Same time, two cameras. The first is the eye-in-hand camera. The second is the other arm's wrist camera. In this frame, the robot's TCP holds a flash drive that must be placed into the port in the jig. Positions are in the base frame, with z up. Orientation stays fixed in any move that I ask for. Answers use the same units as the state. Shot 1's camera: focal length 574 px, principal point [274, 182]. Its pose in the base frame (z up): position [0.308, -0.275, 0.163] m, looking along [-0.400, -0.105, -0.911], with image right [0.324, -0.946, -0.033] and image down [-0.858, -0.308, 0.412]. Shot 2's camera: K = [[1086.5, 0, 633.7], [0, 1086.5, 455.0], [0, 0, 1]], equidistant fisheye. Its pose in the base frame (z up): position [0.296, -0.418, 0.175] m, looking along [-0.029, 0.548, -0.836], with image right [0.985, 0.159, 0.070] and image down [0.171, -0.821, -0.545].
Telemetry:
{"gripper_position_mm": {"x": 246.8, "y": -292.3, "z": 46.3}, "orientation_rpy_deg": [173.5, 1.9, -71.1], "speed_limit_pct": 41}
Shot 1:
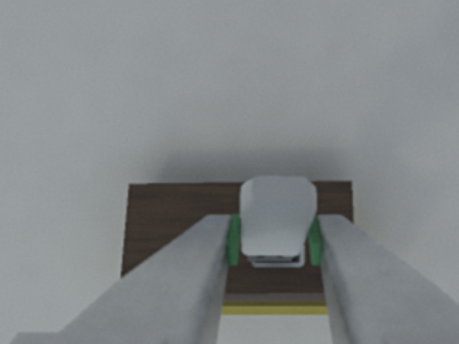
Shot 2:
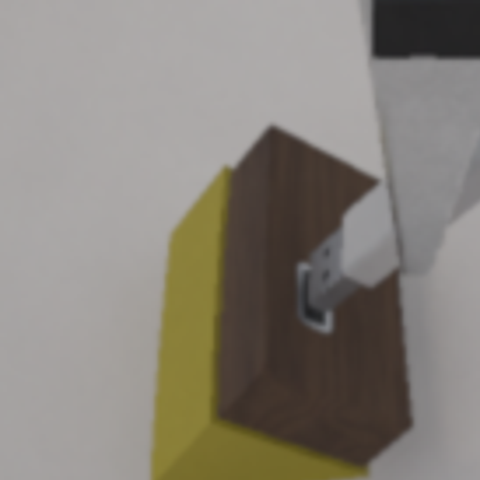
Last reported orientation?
[173.5, 1.9, -71.1]
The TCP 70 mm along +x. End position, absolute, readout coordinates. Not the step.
{"x": 316.8, "y": -292.3, "z": 46.3}
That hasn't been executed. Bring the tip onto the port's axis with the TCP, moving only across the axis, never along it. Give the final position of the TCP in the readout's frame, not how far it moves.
{"x": 247.6, "y": -294.3, "z": 46.3}
